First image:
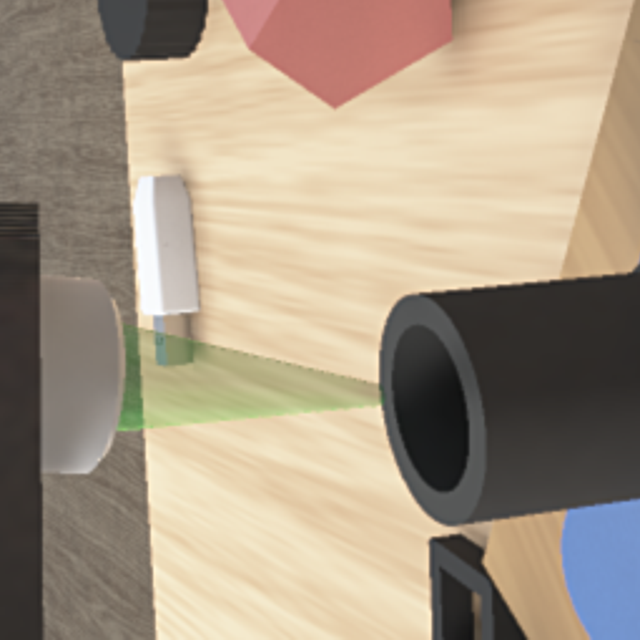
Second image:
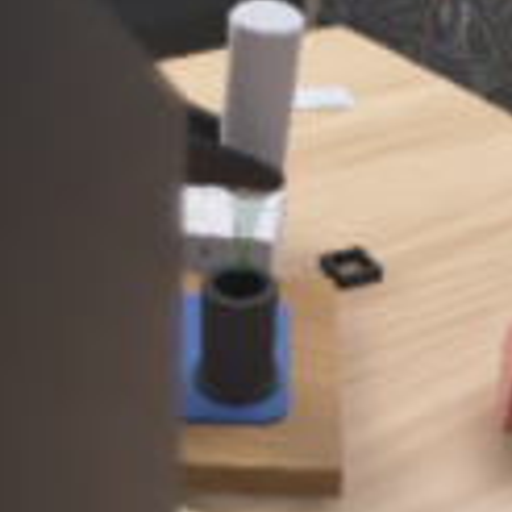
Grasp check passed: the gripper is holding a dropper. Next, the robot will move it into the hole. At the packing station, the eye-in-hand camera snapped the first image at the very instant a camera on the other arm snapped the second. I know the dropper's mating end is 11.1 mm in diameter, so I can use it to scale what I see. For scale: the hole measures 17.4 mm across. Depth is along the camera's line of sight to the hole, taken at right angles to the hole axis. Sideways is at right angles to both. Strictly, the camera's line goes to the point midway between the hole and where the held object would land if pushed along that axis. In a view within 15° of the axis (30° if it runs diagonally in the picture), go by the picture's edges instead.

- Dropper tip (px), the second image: (240, 269)
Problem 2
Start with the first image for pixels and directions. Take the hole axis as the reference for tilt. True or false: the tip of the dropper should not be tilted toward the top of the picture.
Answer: False
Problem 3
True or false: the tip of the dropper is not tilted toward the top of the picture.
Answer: True
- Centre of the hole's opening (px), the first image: (428, 407)
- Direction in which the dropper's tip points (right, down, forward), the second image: [-0.09, 0.73, 0.68]
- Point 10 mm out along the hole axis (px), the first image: (347, 417)
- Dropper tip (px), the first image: (379, 395)
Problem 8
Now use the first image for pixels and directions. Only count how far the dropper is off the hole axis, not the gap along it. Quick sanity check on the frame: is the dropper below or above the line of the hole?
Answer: Above
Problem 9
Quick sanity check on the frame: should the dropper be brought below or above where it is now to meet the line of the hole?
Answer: Below
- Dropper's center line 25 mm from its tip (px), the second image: (247, 205)
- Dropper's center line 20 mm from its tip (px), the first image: (213, 383)
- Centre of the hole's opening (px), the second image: (239, 283)
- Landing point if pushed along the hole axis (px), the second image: (239, 287)
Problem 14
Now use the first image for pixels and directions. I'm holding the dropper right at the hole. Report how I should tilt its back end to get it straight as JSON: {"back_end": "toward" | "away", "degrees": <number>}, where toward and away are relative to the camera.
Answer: {"back_end": "away", "degrees": 4}
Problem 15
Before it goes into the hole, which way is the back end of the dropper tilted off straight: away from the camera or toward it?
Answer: The back end is tilted 4° toward the camera.
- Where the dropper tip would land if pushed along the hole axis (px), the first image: (433, 388)
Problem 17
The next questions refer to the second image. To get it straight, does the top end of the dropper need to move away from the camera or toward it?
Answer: Away
